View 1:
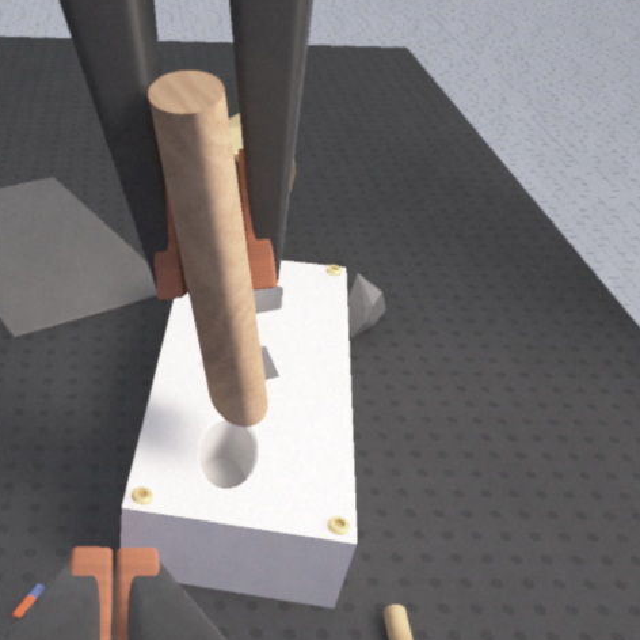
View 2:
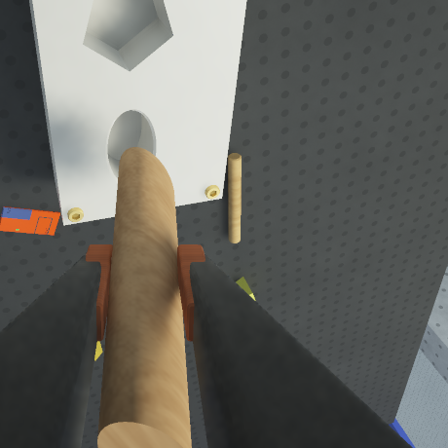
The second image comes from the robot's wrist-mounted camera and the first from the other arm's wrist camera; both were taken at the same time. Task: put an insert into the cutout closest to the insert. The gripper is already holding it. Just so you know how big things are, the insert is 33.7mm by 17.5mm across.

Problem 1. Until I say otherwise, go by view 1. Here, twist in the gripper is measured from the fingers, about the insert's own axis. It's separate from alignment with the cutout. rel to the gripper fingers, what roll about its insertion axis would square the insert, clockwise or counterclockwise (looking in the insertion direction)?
clockwise
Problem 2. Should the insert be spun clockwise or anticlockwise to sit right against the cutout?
clockwise
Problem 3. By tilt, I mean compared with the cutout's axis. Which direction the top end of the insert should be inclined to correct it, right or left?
It should be inclined to the right.
